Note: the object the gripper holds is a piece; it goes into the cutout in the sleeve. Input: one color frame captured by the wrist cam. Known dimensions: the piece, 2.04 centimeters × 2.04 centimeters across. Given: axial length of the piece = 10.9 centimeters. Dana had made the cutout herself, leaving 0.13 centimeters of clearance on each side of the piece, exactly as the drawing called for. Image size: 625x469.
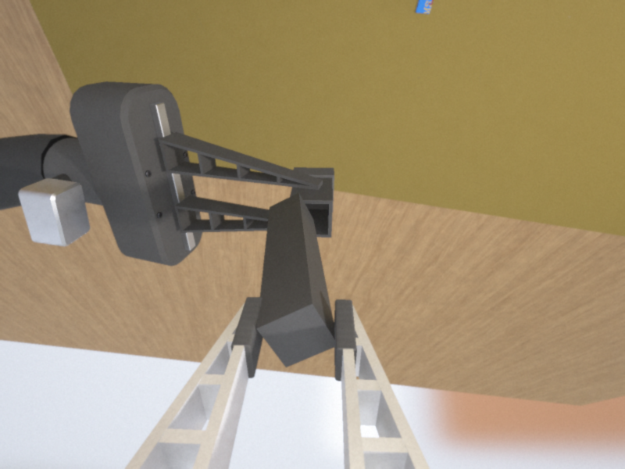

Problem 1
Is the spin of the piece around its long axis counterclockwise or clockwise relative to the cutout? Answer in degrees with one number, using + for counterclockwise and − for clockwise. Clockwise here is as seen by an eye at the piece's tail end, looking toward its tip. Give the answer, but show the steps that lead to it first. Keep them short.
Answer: Across its tip, its midline runs from (277, 220) to (306, 206)
Matched to the cutout, that would run from (275, 213) to (308, 212)
So it's rolled about 26° counterclockwise
Answer: +26
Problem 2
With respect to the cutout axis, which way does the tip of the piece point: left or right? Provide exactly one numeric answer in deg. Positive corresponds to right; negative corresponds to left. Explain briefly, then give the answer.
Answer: Tip at (291, 213)
50 mm back along its center line: (293, 252)
If it were straight, that would be at (282, 260)
The difference has a component of 10.1 px right
At about 2.02 px/mm, that's 10.1 / 2.02 = 5.0 mm
Its tail end leans asin(5.0 / 50) = 6° that way, so its tip points left
Answer: -6
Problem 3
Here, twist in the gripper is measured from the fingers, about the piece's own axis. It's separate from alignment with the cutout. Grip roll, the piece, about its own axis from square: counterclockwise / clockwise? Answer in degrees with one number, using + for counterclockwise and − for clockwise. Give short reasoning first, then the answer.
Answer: Across its tip, its midline runs from (277, 220) to (306, 206)
Square in the fingers, that would run from (275, 213) to (308, 212)
So it's rolled about 26° counterclockwise
Answer: +26
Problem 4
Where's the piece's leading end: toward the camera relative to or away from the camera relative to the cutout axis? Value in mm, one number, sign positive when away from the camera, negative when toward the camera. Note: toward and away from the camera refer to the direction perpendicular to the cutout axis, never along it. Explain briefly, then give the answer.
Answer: Tip at (291, 213), cutout at (311, 219)
Gap along the axis ≈ 7.2 mm
Pushed straight in, it lands at (292, 208)
Its miss has a component of 8.9 px toward the camera
Scale that way ≈ 1.35 px/mm
Offset = 8.9 / 1.35 = 6.6 mm
Answer: -6.6
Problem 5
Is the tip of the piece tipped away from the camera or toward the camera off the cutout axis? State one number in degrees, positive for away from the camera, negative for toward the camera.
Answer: +7
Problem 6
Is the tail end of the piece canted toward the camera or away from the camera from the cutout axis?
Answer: Toward
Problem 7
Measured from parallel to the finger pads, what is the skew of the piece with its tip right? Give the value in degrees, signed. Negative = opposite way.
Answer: -7
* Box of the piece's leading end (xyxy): [269, 192, 313, 233]
